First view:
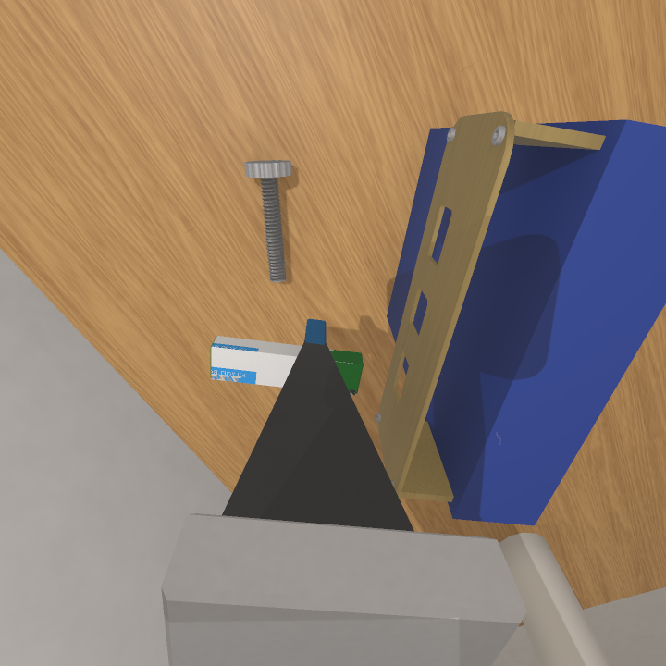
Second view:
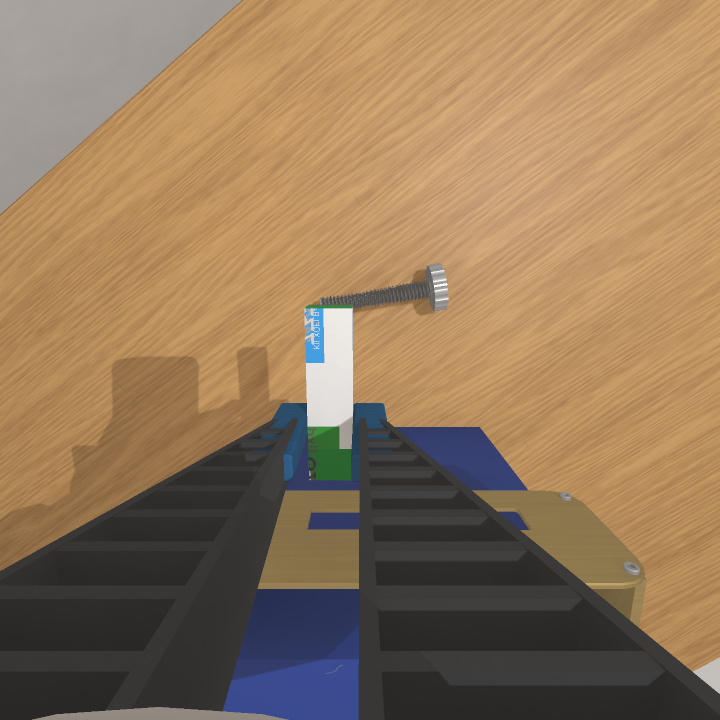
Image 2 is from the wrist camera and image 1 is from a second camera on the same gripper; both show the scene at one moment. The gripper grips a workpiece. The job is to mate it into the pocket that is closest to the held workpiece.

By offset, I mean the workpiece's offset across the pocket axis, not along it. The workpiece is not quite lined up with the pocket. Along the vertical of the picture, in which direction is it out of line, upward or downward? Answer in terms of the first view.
Downward
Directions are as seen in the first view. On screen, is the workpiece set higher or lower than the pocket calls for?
lower
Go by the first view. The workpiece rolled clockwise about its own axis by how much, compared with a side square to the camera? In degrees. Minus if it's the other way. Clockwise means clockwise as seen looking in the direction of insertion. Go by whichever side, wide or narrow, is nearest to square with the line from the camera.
33
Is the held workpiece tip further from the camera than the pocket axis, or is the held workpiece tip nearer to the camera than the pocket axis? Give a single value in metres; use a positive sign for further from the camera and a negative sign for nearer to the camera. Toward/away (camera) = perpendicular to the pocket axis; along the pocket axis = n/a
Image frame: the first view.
0.0007
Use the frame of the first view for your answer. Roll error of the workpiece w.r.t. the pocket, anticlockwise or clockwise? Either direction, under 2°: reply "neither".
neither
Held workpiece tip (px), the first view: (359, 374)
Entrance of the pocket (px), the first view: (400, 377)
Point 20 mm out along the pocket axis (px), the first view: (351, 371)
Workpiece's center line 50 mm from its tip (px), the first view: (232, 359)
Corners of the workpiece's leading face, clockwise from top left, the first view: (361, 354), (363, 364), (357, 393), (356, 382)
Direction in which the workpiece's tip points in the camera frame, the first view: [0.99, 0.12, 0.08]
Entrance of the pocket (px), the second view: (335, 518)
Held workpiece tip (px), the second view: (332, 475)
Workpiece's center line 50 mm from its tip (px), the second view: (329, 328)
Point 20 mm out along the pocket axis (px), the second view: (334, 465)
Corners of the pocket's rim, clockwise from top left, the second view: (311, 508), (361, 508), (362, 529), (306, 529)
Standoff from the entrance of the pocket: 0.0163 m
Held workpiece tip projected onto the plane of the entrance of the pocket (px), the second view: (332, 518)
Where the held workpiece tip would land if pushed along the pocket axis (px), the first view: (399, 378)
